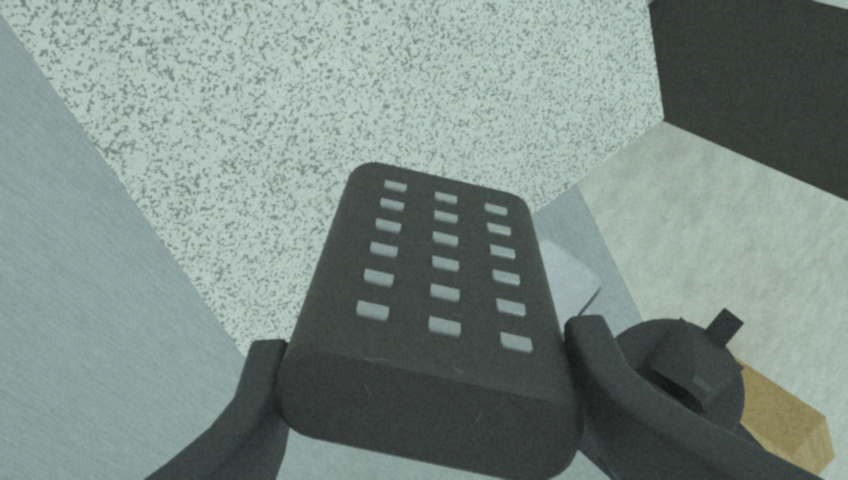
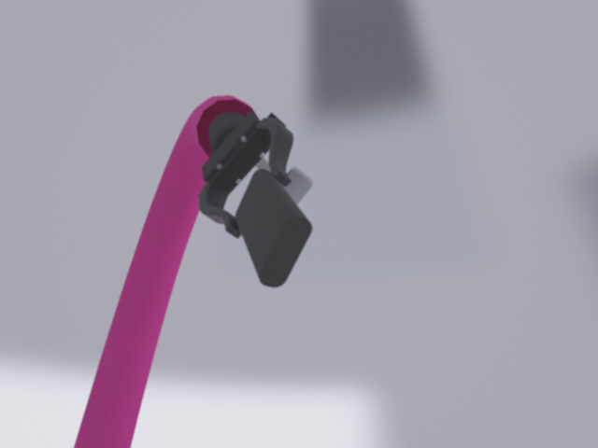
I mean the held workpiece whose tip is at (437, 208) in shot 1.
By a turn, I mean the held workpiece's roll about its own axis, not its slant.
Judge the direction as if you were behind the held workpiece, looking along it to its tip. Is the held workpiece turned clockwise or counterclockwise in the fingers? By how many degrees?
17.0 degrees clockwise

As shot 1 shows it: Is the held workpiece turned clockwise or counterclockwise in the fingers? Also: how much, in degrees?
17.0 degrees clockwise

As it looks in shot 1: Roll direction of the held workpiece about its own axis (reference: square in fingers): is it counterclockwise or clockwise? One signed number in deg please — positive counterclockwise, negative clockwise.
-17.0
